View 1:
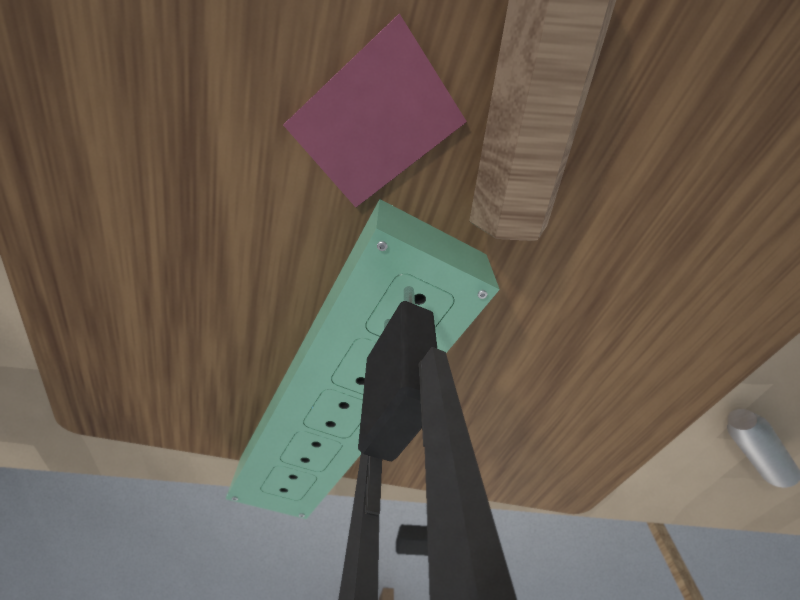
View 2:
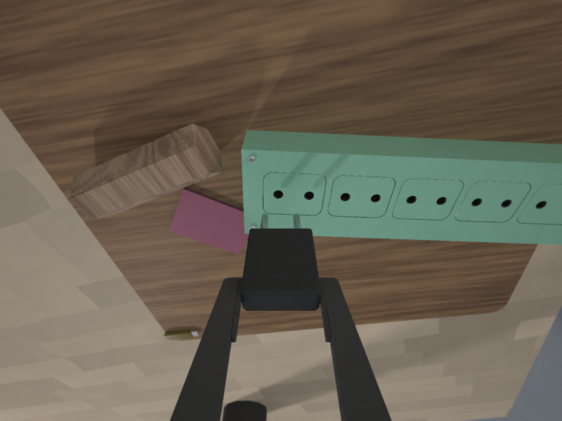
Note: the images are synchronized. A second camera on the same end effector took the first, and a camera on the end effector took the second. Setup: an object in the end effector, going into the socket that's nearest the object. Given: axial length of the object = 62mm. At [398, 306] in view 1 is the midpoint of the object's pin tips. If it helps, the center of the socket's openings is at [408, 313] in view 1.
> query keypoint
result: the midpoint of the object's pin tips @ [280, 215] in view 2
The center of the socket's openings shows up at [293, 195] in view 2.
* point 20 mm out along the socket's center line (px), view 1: [409, 343]
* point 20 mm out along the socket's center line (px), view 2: [295, 214]
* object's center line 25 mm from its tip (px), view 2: [280, 244]
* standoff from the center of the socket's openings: 9 mm
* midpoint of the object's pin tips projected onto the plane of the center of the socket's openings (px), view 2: [280, 207]
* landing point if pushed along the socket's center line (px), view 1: [398, 294]
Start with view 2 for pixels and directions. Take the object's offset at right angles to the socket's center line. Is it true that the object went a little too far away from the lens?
Yes
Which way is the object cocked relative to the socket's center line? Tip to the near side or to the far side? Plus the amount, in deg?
0 degrees
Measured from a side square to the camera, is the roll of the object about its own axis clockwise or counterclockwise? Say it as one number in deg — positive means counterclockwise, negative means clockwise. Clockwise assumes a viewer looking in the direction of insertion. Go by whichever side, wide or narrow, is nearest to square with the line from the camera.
0
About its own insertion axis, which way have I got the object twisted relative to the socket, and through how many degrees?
Counterclockwise, through 3 degrees.
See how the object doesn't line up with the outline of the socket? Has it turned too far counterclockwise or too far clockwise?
counterclockwise
